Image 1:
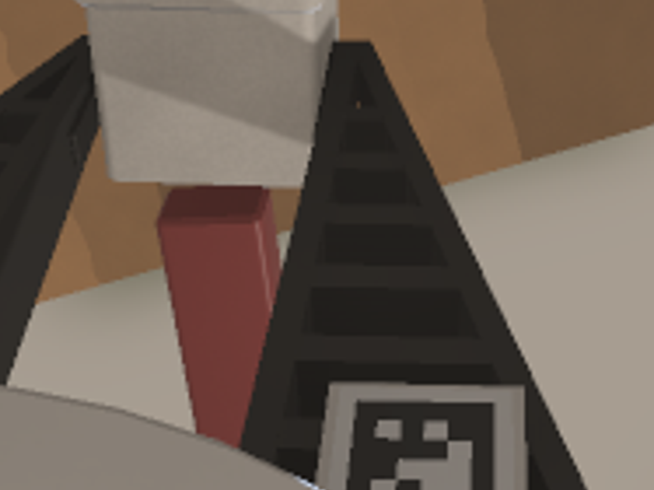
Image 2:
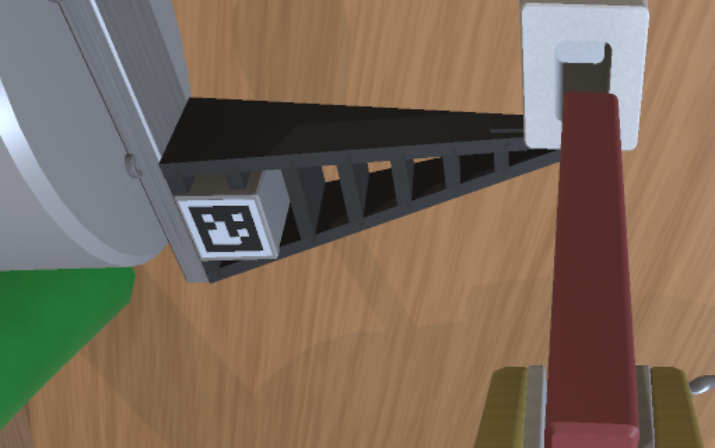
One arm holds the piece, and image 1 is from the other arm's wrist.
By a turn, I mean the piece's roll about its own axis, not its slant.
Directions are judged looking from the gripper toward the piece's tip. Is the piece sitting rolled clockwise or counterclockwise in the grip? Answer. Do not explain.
Clockwise
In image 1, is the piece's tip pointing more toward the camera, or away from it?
Toward
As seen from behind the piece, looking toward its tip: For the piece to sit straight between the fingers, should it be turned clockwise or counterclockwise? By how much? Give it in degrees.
Counterclockwise, 3°
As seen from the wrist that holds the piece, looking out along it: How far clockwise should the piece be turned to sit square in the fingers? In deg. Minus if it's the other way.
-3
